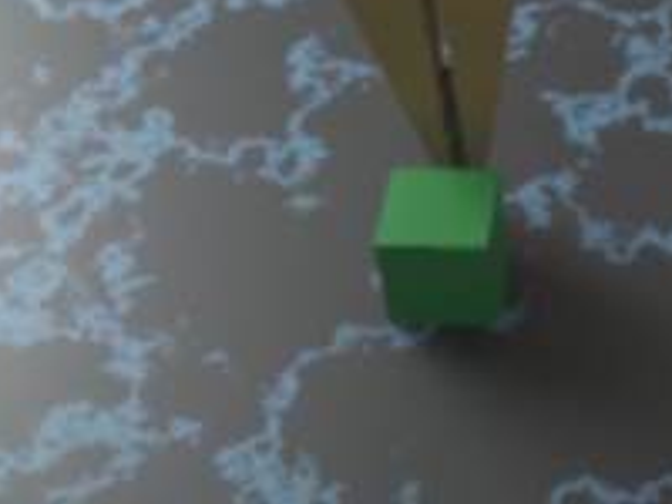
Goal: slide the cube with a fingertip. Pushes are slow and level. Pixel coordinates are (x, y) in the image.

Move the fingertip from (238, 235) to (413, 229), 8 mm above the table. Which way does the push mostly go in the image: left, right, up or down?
right

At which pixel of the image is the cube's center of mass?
(444, 246)

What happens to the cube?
It slides, and turns clockwise by about 25° (seen from above).
